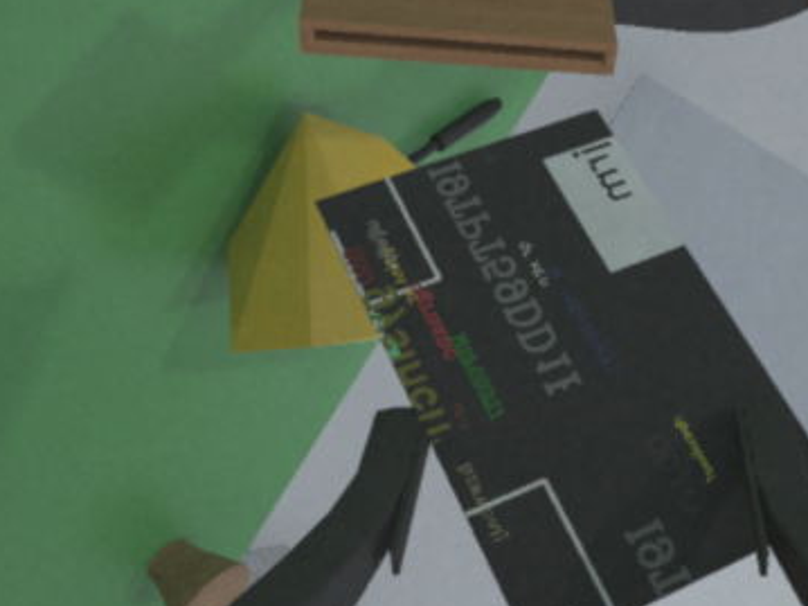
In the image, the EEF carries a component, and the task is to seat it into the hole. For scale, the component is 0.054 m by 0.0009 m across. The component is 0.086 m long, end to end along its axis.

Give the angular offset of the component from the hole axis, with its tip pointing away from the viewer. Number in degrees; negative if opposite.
-13
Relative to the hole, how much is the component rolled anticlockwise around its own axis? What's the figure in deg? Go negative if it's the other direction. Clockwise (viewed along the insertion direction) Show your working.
Across its tip, its midline runs from (322, 199) to (589, 111)
Matched to the hole, that would run from (321, 188) to (587, 122)
So it's rolled about 6° anticlockwise
Final answer: 6
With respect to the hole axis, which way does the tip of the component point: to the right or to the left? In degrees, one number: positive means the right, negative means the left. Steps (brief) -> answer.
Tip at (461, 153)
50 mm back along its center line: (589, 380)
If it were straight, that would be at (462, 364)
The difference has a component of 131.3 px to the right
At about 6.54 px/mm, that's 131.3 / 6.54 = 20.1 mm
Its rear end leans asin(20.1 / 50) = 24° that way, so its tip points to the left
Final answer: -24
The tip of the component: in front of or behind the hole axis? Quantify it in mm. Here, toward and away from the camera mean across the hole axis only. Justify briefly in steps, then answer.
Tip at (461, 153), hole at (461, 48)
Gap along the axis ≈ 28.8 mm
Pushed straight in, it lands at (460, 62)
Its miss has a component of 13.9 px away from the viewer
Scale that way ≈ 4.5 px/mm
Offset = 13.9 / 4.5 = 3.1 mm
Final answer: Behind, 3.1 mm
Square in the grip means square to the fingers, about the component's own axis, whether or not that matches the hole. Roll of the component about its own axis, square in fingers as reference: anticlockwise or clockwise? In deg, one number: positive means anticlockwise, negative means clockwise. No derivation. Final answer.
-6
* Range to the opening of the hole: 22.3 cm
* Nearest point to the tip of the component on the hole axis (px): (461, 139)
